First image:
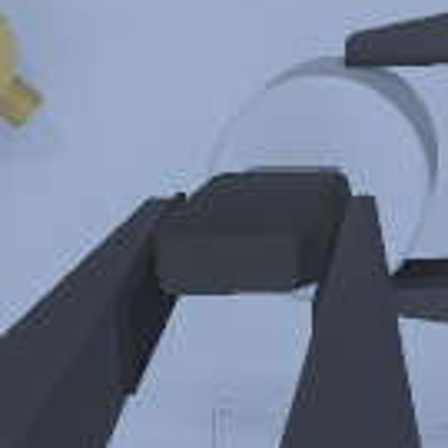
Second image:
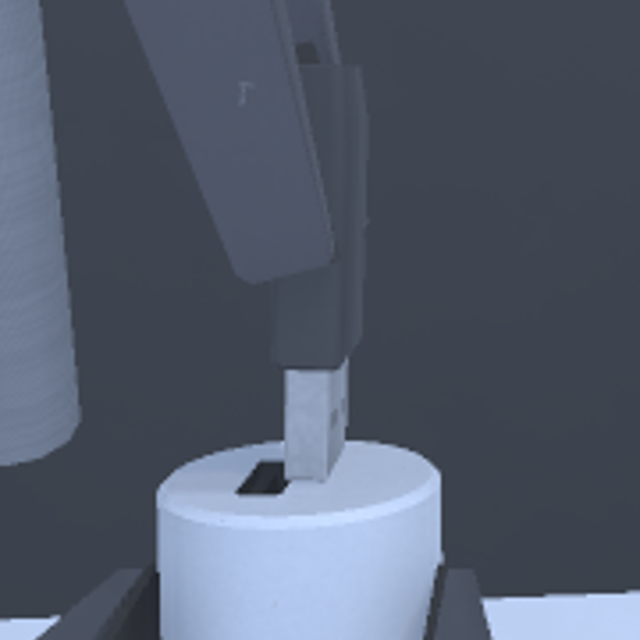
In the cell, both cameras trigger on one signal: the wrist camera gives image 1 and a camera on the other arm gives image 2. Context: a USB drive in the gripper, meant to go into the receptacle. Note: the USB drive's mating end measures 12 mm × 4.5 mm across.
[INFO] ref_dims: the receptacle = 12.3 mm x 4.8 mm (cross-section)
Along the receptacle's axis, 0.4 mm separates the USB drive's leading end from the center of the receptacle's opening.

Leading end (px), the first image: (293, 183)
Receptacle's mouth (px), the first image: (323, 214)
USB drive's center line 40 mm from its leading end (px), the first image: (233, 259)
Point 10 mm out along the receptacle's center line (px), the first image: (311, 235)
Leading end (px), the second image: (315, 463)
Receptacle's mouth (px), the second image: (270, 476)
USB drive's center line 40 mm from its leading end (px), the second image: (325, 88)
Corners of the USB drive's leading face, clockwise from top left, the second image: (305, 445), (345, 447), (326, 482), (282, 480)
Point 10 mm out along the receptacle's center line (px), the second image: (268, 382)
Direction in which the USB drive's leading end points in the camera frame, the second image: [-0.05, 0.99, 0.11]
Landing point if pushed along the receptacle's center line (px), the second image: (315, 466)
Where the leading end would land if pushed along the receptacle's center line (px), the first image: (294, 182)

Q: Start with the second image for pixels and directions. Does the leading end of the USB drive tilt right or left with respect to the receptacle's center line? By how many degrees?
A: Left, 2 degrees

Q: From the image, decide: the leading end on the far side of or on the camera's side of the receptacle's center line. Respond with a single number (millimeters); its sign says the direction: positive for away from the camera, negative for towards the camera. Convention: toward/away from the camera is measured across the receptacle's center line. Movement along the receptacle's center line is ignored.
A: 2.9

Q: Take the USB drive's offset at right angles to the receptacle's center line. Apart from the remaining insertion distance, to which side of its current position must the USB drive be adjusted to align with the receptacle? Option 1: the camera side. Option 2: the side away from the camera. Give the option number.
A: 1

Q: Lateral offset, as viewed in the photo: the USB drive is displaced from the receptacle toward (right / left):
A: Right

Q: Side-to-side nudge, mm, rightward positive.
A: -4.7 mm

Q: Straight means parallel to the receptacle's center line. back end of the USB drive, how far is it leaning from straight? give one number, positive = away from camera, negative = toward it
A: -2°

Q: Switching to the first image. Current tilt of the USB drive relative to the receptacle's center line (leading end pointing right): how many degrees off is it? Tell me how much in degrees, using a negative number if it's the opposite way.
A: -1

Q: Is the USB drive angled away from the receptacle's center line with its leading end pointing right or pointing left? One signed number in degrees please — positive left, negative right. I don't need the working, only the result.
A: 1
